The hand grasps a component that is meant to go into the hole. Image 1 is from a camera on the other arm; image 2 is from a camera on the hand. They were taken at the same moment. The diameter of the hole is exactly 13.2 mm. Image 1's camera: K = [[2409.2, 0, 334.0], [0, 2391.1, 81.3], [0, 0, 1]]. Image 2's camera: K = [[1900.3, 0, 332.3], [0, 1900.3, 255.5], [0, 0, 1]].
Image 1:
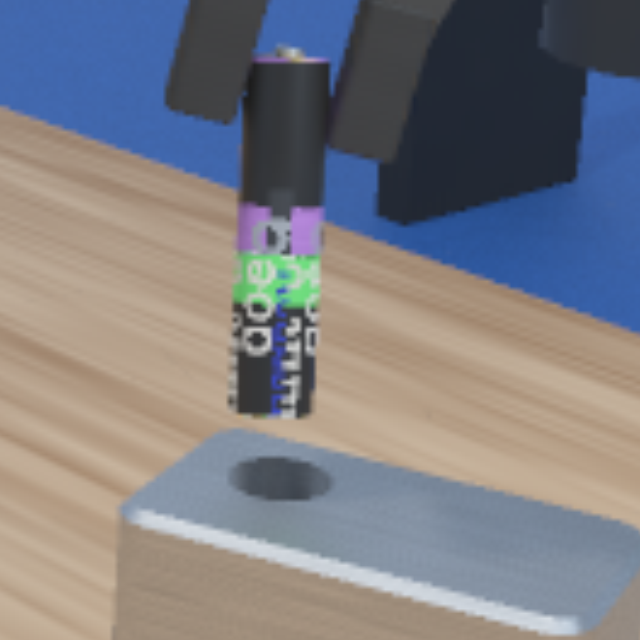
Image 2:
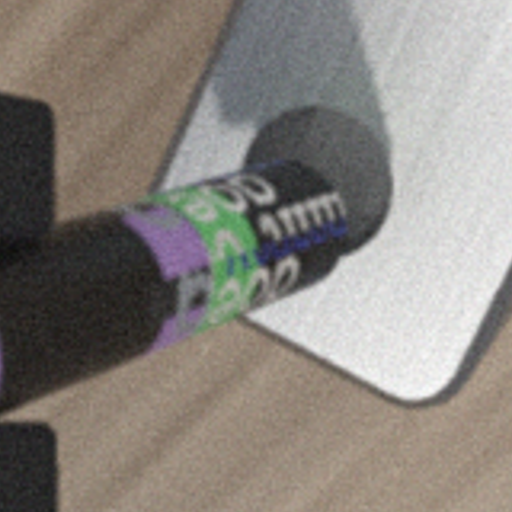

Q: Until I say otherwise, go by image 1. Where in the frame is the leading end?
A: (269, 413)
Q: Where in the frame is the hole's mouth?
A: (279, 478)
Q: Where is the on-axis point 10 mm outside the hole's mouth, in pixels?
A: (285, 404)
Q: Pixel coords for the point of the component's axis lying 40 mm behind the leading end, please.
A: (286, 90)
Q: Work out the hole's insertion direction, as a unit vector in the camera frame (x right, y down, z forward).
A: [-0.08, 0.97, 0.25]
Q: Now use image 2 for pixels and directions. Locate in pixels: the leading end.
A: (290, 224)
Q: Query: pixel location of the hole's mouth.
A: (316, 184)
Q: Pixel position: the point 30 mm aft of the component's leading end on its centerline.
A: (65, 303)
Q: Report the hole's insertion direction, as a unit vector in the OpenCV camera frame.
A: [0.24, -0.19, 0.95]
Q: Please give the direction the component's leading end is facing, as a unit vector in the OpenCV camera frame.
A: [0.47, -0.19, 0.86]
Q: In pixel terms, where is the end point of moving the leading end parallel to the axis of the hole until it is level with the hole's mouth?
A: (317, 206)
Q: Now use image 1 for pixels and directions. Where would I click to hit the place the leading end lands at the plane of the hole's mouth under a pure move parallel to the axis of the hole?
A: (264, 478)
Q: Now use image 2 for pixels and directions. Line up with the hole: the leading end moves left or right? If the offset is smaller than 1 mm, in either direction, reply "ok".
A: ok
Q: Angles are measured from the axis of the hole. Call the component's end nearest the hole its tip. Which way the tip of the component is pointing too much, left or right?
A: It points too much to the right.
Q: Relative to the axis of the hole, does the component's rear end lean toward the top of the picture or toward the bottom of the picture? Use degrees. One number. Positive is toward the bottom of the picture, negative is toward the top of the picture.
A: 1
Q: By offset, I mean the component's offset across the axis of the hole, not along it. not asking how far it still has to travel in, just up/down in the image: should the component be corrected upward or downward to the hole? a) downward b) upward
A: b
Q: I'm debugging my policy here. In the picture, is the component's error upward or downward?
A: Downward
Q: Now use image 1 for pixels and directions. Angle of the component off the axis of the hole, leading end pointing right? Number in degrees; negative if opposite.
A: 1
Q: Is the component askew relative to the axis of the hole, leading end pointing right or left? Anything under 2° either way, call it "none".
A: none
